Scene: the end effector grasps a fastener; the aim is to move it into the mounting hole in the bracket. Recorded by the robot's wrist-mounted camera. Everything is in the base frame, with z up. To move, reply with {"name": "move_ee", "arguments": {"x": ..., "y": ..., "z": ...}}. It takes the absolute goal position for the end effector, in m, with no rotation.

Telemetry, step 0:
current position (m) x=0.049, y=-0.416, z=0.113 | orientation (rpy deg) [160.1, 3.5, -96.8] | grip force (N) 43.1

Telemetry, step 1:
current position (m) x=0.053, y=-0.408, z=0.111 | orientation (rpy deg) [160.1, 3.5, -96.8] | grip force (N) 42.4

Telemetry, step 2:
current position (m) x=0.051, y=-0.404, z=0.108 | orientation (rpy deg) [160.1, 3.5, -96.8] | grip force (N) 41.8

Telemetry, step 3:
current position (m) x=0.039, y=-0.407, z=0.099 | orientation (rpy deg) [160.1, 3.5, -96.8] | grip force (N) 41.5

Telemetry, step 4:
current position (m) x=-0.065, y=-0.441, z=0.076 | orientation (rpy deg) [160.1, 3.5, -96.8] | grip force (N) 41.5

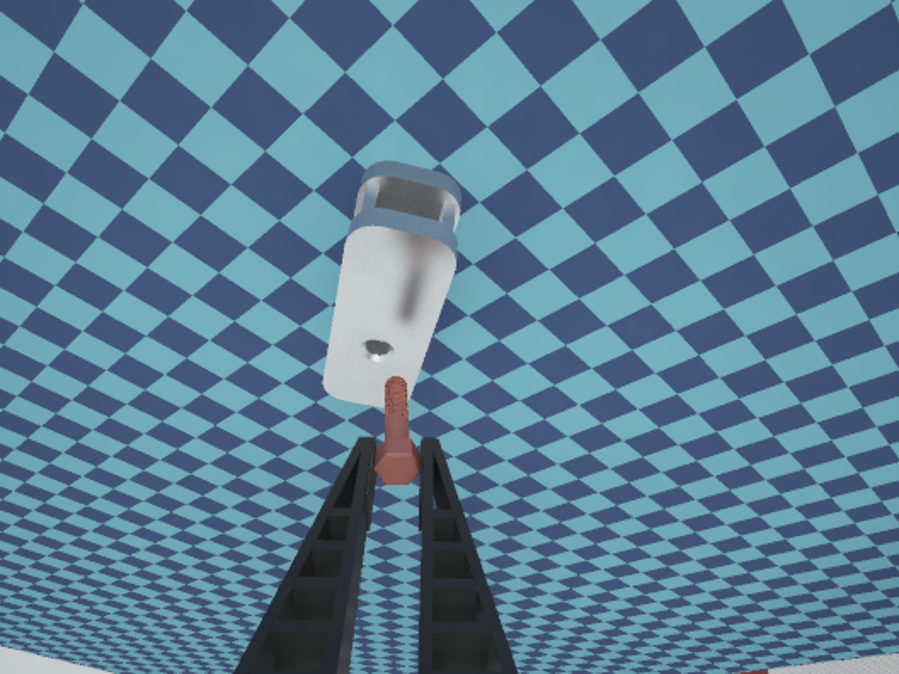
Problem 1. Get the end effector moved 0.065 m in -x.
{"name": "move_ee", "arguments": {"x": -0.130, "y": -0.441, "z": 0.076}}
